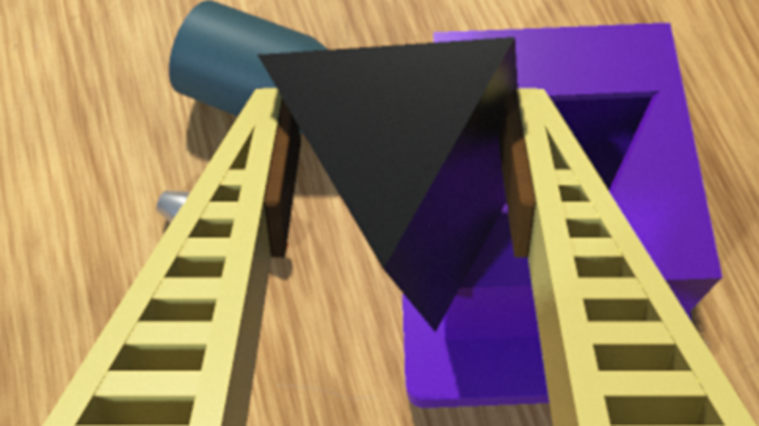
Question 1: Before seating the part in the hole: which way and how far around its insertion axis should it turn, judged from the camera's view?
counterclockwise 2°

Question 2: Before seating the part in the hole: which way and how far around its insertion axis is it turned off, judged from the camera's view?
clockwise 2°

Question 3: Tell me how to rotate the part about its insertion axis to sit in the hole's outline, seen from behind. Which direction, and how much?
Counterclockwise, 2 degrees

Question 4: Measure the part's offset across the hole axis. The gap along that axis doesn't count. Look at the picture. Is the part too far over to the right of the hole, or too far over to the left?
left

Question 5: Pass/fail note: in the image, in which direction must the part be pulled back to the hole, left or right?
Right

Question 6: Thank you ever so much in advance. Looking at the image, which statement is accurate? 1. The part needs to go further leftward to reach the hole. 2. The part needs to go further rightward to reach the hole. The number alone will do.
2

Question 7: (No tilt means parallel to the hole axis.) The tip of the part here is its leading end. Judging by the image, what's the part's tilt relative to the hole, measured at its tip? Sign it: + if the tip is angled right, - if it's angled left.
5°

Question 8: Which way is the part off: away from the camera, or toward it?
toward

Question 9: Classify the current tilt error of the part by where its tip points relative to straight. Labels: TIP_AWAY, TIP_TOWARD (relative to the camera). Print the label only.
TIP_AWAY

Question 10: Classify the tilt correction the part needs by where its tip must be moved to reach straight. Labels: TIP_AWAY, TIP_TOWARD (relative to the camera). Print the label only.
TIP_TOWARD
